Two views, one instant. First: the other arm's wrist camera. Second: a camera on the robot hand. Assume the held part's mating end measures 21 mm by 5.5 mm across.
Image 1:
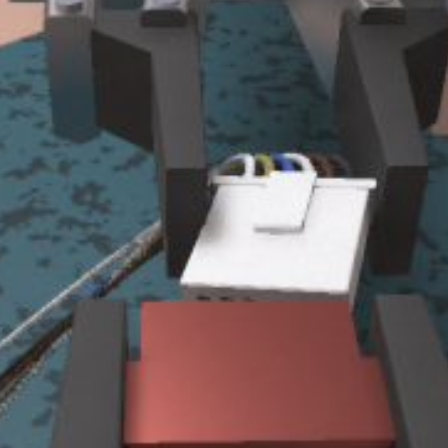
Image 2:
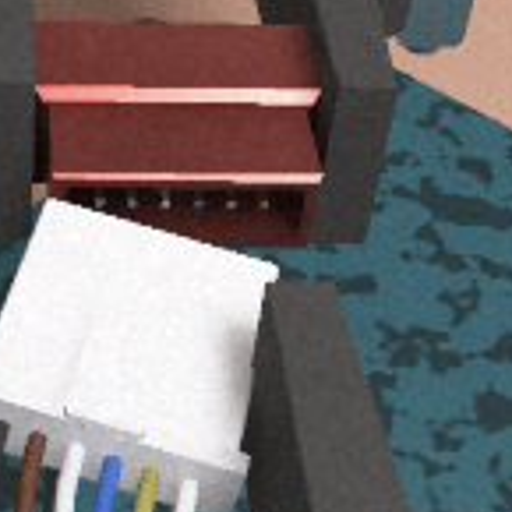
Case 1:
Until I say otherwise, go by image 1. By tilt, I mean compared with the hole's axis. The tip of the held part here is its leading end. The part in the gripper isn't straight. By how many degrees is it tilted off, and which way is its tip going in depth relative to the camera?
3°, tip toward the camera
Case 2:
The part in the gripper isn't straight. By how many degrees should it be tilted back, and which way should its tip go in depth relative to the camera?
3°, tip away from the camera
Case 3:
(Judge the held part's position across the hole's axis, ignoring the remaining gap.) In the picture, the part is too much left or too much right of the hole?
Too much right
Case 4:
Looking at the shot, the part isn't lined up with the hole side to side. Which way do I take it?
Left
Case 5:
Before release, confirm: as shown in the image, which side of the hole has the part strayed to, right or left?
Right
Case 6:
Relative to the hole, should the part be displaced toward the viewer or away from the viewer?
Toward the viewer
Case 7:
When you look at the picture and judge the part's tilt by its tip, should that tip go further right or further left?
The tip should go further right.
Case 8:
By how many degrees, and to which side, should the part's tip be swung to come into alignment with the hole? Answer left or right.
15 degrees, right
